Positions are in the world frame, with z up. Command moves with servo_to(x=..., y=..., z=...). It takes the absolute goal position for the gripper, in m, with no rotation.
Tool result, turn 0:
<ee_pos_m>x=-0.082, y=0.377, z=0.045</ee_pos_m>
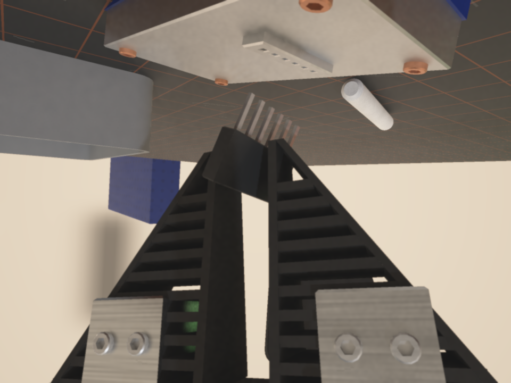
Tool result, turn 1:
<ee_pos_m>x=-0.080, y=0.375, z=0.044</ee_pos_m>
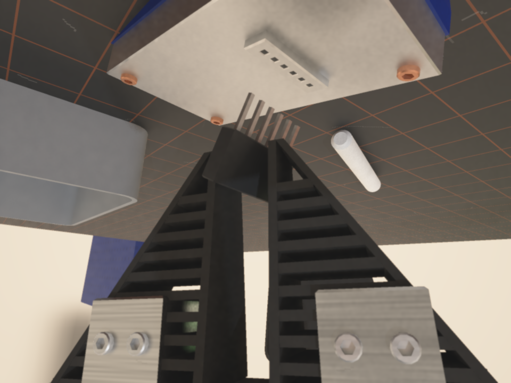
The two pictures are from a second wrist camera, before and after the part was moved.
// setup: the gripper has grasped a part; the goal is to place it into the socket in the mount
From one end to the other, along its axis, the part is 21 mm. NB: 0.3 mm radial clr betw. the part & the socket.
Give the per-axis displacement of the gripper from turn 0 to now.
x=0.002, y=-0.002, z=-0.001
